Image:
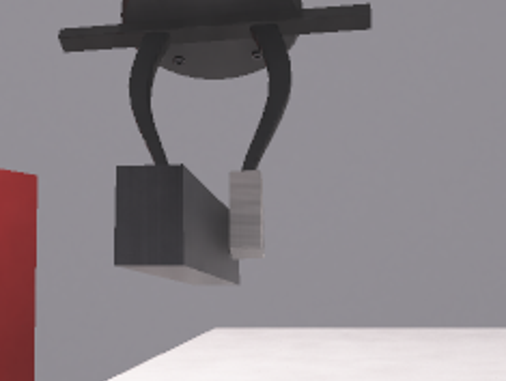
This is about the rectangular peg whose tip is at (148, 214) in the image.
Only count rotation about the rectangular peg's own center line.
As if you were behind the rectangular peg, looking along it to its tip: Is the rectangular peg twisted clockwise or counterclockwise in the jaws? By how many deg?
Counterclockwise, 1 deg
